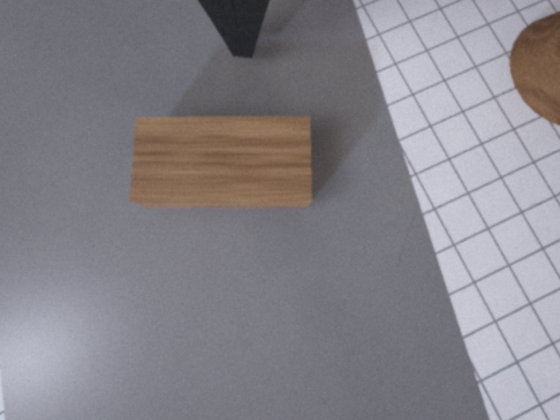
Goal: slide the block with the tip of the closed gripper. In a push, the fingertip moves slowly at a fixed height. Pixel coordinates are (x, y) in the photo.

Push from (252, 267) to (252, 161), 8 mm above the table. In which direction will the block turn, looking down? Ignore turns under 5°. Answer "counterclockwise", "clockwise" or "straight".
counterclockwise
